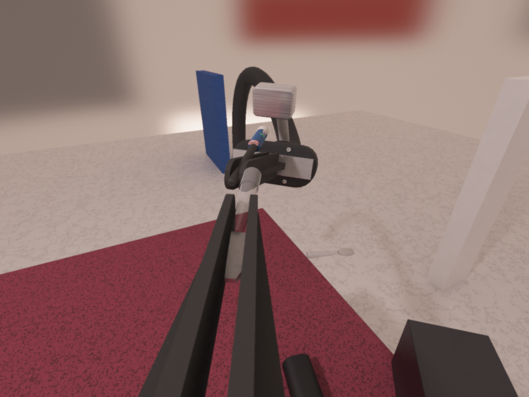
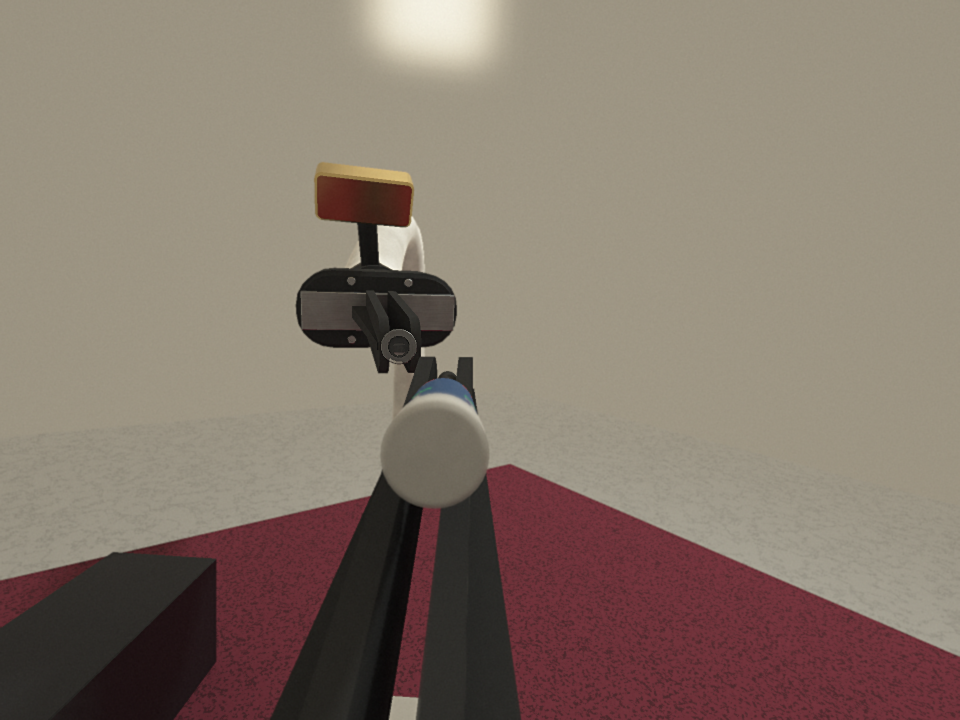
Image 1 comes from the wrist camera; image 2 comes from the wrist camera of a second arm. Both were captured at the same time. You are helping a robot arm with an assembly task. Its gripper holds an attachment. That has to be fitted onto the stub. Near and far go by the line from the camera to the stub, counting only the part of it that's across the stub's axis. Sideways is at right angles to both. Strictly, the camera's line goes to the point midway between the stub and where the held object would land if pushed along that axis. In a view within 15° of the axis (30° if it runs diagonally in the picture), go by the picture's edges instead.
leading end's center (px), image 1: [252, 174]
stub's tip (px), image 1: [231, 183]
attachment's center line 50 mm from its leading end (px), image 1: [238, 228]
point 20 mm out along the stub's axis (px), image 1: [220, 200]
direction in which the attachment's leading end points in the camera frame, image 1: [0.10, -0.59, 0.80]
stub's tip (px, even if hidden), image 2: [447, 380]
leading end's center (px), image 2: [399, 346]
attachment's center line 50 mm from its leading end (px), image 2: [399, 348]
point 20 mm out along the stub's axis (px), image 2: [448, 376]
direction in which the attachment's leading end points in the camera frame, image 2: [0.16, 0.01, -0.99]
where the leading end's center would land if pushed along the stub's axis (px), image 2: [398, 346]
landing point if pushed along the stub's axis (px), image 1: [253, 172]
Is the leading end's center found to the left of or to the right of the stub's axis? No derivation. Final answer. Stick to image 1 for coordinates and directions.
right
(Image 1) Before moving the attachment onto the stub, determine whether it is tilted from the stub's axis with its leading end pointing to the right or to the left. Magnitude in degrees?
left, 6°
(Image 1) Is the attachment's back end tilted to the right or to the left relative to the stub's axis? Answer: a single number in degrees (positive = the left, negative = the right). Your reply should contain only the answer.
-6
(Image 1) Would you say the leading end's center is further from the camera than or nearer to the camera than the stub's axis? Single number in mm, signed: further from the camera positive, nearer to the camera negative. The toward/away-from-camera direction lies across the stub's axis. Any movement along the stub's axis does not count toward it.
-16.0
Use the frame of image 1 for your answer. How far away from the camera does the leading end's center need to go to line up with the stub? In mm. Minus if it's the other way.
16.0
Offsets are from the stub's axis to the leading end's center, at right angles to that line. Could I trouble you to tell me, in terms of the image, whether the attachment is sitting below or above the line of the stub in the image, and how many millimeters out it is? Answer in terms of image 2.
Above, 10.5 mm
